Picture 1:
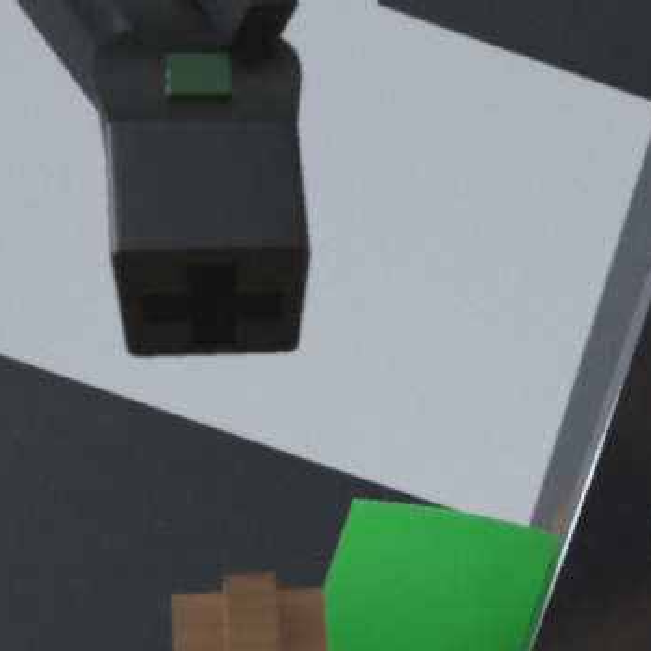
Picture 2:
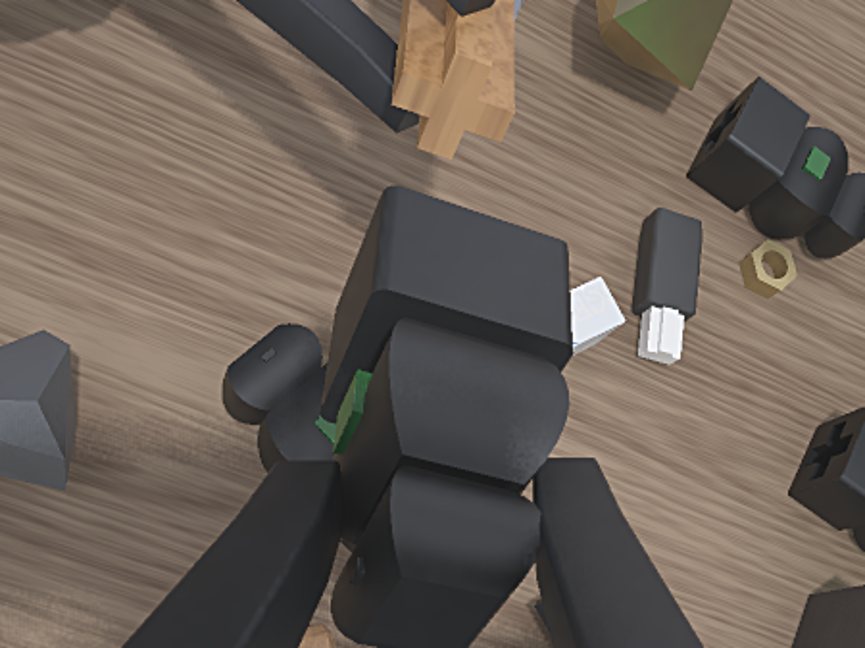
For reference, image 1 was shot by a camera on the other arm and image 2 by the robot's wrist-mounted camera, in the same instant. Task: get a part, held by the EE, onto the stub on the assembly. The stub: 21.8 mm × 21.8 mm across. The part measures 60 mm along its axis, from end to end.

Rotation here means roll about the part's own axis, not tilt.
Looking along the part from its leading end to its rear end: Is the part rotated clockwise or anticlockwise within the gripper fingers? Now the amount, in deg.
23 degrees anticlockwise
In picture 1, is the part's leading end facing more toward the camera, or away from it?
Toward
